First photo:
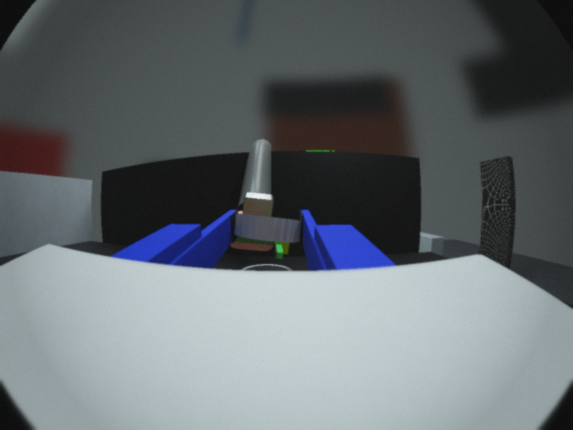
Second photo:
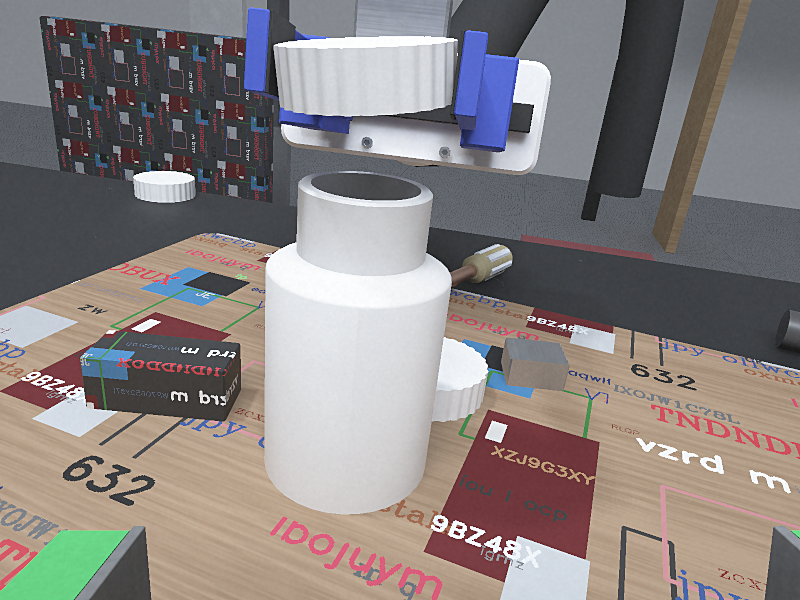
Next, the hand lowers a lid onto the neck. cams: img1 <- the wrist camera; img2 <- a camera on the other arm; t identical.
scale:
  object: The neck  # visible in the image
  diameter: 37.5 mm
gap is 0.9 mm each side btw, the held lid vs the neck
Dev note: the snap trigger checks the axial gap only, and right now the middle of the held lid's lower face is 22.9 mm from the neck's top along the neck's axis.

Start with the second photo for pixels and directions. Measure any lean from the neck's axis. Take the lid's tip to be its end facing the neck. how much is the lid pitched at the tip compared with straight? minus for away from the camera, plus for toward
-2°
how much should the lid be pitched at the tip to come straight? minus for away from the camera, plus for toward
+2°
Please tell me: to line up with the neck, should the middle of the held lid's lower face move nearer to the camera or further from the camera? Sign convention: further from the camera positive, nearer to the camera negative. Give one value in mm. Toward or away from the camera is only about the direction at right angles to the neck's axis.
5
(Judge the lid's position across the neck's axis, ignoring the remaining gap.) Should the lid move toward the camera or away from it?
away
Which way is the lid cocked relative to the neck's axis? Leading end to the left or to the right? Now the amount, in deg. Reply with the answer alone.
7° right
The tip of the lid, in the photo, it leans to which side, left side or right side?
right
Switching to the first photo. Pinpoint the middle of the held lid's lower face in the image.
[266, 237]
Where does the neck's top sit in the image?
[266, 271]
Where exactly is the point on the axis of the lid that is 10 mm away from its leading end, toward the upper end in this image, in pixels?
[268, 222]
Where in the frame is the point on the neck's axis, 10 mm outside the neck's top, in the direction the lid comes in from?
[265, 257]
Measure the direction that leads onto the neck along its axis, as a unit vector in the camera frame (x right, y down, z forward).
[0.00, 1.00, 0.04]
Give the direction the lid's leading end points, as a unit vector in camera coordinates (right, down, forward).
[-0.11, 0.99, -0.03]
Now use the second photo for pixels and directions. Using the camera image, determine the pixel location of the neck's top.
[366, 185]
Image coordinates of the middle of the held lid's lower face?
[368, 101]
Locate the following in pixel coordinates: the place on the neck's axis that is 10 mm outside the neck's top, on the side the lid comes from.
[369, 149]
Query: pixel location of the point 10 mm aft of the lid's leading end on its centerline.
[366, 58]
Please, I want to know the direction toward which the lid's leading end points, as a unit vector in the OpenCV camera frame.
[0.02, 0.89, 0.45]
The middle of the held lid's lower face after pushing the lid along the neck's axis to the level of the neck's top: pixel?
[362, 189]
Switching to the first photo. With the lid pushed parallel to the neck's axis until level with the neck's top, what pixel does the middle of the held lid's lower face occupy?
[267, 269]
